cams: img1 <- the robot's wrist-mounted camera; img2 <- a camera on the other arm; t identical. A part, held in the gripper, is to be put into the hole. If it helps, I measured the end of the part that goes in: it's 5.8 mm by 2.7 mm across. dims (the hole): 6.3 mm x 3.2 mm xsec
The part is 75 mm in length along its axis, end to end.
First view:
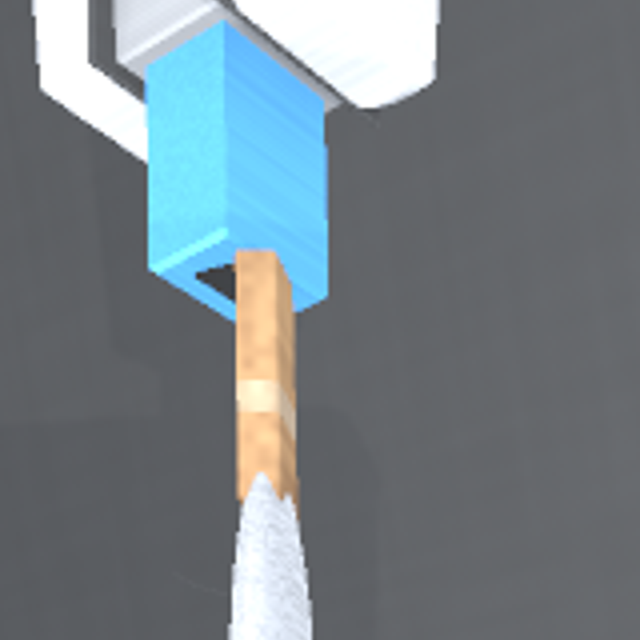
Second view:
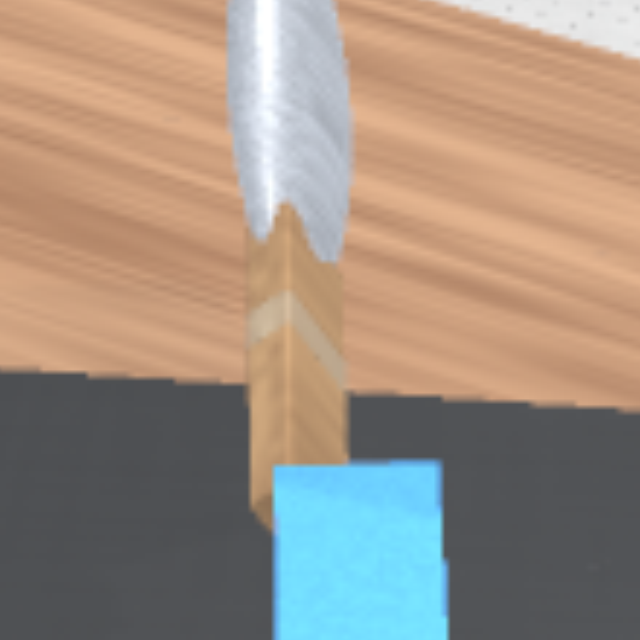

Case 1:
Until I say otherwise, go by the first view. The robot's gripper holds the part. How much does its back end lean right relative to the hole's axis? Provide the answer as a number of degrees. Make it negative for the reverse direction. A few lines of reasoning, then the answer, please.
Tip at [265, 270]
20 mm back along its center line: [271, 549]
If it were straight, that would be at [271, 550]
The difference has a component of 0.0 px left
At about 15.38 px/mm, that's 0.0 / 15.38 = 0.0 mm
Its back end leans asin(0.0 / 20) = 0° that way
=> 0
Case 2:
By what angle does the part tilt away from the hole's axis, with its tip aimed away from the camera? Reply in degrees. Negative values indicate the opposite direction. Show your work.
Tip at [265, 270]
20 mm back along its center line: [271, 549]
If it were straight, that would be at [271, 550]
The difference has a component of 0.2 px towards the camera
At about 6.65 px/mm, that's 0.2 / 6.65 = 0.0 mm
Its back end leans asin(0.0 / 20) = 0° that way
=> 0
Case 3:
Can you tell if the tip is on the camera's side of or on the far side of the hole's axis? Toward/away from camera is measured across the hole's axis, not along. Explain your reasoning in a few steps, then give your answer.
The first view: tip at [265, 270], hole at [240, 287]
The second view: tip at [297, 524], hole at [358, 533]
Let g be the gap along the axis, d the offset away from the first view's camera, and s the offset to the right in the first view
s ≈ 1.7 mm
In the first view it looks -1.1 mm out along the axis: 0.85 g + 0.53 d = -1.1
In the second view it looks 0.4 mm out along the axis: 0.77 g - 0.48 d - 0.43 s = 0.4
Solving: g = 0.1 mm, d = -2.2 mm
=> camera's side
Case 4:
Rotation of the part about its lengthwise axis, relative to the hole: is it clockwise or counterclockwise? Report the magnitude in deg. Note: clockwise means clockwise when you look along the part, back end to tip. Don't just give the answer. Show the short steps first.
Across its tip, its midline runs from [246, 273] to [284, 268]
Matched to the hole, that would run from [250, 278] to [280, 263]
So it's rolled about 26° clockwise
=> clockwise, 26°
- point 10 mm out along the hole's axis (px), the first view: [242, 422]
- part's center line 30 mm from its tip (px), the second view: [289, 75]
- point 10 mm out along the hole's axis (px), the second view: [353, 371]
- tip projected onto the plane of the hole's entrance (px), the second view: [297, 527]
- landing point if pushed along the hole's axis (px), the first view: [265, 268]
